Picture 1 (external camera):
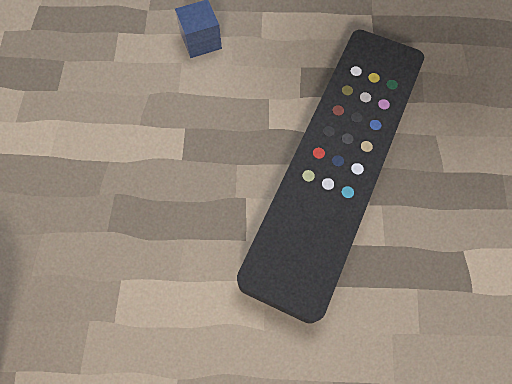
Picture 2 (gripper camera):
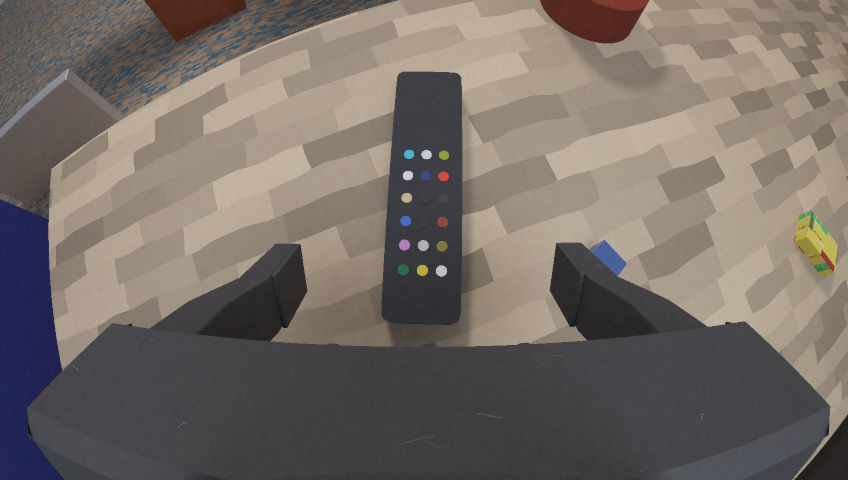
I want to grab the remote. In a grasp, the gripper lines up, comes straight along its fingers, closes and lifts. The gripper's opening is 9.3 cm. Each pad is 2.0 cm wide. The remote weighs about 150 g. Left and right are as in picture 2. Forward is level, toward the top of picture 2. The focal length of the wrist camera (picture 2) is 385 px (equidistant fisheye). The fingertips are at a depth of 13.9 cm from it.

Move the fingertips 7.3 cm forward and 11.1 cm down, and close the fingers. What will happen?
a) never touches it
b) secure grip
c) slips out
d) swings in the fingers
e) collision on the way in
b

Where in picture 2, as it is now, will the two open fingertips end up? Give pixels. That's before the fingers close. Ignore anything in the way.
(361, 190) and (495, 189)

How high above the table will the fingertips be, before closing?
1.1 cm

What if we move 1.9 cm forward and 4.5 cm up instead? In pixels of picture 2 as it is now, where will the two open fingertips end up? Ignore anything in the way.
(261, 175) and (594, 174)

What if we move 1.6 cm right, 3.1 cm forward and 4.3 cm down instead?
(365, 220) and (551, 220)

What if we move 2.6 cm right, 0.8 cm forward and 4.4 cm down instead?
(384, 266) and (572, 264)

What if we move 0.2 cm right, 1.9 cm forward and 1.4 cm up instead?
(302, 207) and (565, 207)

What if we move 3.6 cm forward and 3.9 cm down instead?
(334, 209) and (522, 208)

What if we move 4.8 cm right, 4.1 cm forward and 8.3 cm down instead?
(430, 222) and (578, 222)

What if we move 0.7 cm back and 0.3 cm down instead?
(306, 288) and (550, 287)

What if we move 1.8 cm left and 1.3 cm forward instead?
(264, 235) and (504, 234)
